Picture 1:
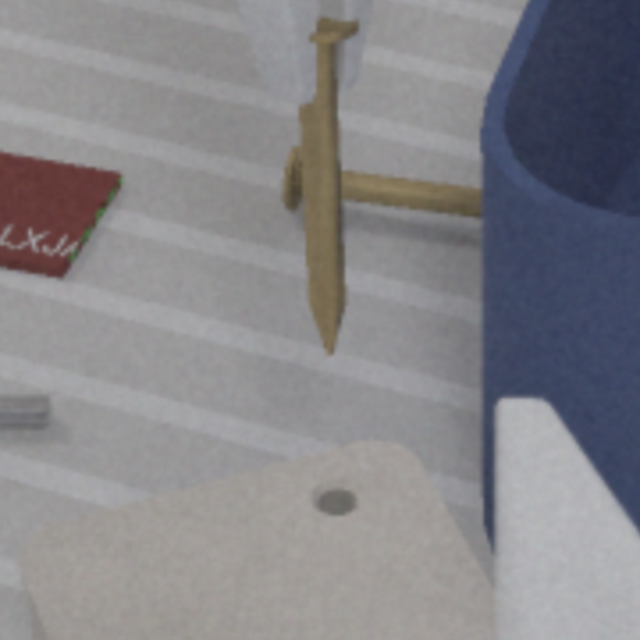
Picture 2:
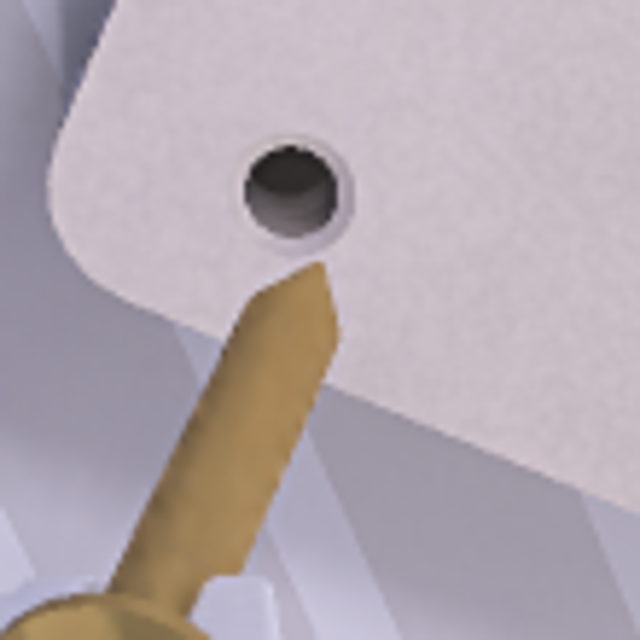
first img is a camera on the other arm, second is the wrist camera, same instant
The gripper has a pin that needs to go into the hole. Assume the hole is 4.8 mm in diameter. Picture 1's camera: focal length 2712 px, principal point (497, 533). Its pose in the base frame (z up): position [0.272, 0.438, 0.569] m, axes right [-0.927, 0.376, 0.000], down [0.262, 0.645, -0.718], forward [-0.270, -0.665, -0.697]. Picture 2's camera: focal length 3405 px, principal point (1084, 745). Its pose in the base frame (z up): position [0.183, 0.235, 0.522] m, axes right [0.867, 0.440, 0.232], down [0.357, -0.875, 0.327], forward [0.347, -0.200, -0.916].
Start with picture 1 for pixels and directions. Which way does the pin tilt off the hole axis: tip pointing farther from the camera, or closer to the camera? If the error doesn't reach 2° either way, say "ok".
Closer
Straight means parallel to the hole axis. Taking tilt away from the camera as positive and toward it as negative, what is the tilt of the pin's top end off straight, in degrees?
+18°
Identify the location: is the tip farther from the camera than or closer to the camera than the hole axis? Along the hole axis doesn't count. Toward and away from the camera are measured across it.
Closer
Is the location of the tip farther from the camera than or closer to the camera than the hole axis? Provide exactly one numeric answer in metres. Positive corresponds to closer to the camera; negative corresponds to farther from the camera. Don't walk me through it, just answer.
0.0012
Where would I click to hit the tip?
(329, 355)
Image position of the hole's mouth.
(337, 497)
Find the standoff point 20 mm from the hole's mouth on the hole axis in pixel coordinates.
(330, 373)
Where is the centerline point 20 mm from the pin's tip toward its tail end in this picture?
(322, 191)
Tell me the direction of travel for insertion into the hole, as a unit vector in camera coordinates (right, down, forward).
[0.00, 0.72, 0.70]
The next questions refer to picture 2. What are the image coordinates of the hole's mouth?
(291, 195)
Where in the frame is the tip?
(318, 267)
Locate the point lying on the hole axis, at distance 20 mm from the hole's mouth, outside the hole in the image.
(299, 271)
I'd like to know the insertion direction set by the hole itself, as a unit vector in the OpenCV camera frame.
[-0.23, -0.33, 0.92]
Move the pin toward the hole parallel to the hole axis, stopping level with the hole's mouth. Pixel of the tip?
(306, 177)
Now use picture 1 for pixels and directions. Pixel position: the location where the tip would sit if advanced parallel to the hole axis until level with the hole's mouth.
(338, 504)
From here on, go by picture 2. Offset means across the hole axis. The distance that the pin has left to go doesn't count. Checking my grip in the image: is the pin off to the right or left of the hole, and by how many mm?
Right, 0.8 mm
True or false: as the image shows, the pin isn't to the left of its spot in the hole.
True
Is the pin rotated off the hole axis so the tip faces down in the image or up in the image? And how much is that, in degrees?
13° up
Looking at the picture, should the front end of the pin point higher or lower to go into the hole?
lower
